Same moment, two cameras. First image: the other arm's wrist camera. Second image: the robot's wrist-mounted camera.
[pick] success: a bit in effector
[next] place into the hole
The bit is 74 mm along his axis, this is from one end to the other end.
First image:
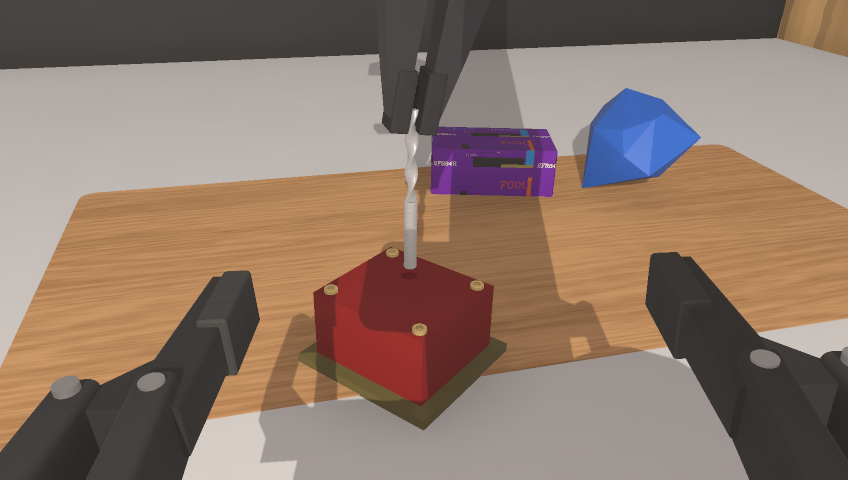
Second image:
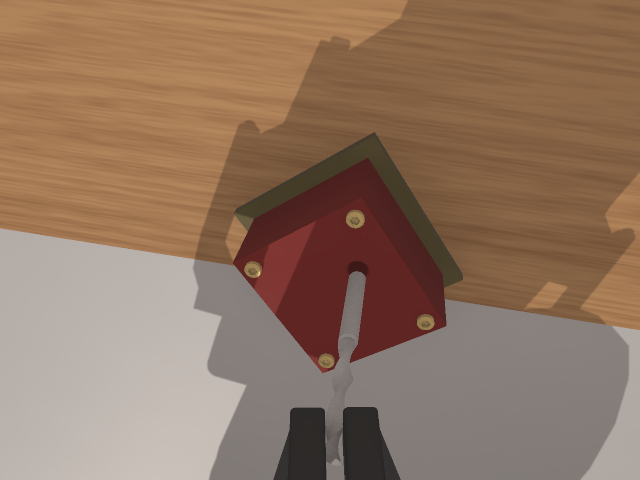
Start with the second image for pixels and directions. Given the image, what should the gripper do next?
It's lined up and straight, so push it straight in.
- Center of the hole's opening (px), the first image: (409, 274)
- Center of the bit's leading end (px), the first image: (410, 267)
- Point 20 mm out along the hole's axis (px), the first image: (409, 236)
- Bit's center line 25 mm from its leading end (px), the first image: (410, 217)
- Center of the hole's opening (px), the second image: (357, 270)
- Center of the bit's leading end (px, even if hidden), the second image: (357, 277)
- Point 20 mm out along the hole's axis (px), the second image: (352, 306)
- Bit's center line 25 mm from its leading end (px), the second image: (350, 324)
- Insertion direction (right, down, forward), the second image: [0.14, -0.52, 0.84]
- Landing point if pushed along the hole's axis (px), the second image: (358, 270)
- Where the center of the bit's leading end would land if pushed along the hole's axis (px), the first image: (409, 274)
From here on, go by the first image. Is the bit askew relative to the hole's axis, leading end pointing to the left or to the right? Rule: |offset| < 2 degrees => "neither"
neither
